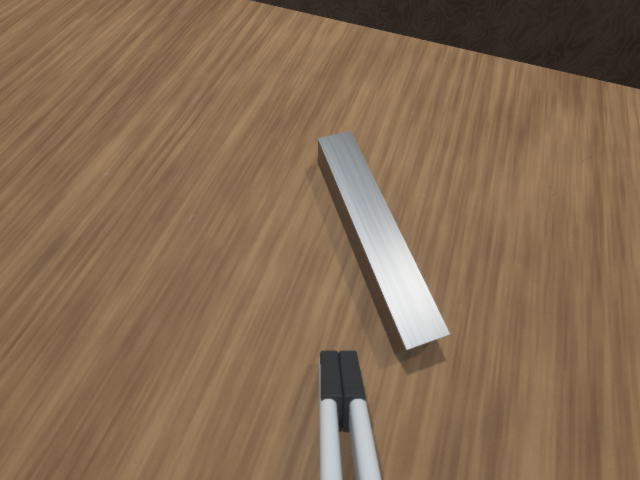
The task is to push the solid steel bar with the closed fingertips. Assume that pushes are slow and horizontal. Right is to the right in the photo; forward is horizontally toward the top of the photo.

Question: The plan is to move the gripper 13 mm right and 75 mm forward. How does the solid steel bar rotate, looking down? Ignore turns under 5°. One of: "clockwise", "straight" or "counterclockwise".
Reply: straight

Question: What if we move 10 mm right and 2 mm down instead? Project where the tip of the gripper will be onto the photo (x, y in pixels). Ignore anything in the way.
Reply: [358, 366]
